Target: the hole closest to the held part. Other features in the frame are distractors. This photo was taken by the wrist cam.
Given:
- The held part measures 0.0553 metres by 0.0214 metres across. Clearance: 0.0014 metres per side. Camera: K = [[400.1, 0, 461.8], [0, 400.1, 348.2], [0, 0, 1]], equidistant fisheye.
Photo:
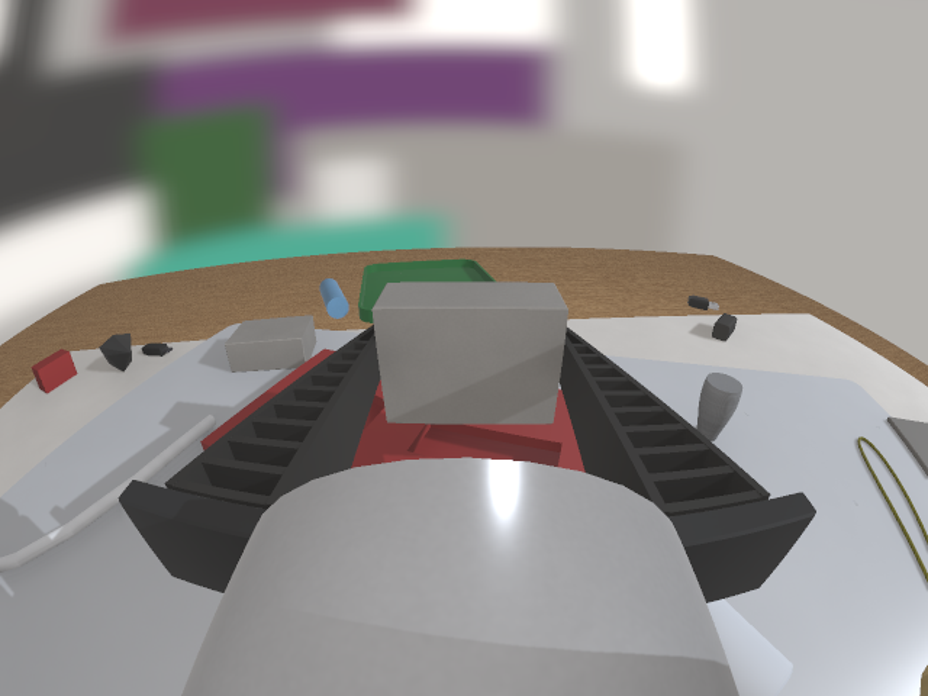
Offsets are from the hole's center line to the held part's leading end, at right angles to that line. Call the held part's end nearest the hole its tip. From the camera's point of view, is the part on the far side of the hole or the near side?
The near side
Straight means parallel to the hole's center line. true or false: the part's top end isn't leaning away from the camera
true
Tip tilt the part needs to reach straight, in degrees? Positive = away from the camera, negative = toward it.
-3.4°
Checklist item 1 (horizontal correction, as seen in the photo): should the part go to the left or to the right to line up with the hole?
Right
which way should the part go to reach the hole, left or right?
right
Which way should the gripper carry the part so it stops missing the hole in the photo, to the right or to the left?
It should carry it to the right.
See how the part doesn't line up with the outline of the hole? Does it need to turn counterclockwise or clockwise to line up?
clockwise
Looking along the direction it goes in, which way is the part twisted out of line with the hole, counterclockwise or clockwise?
It's twisted 17.1° counterclockwise out of line.
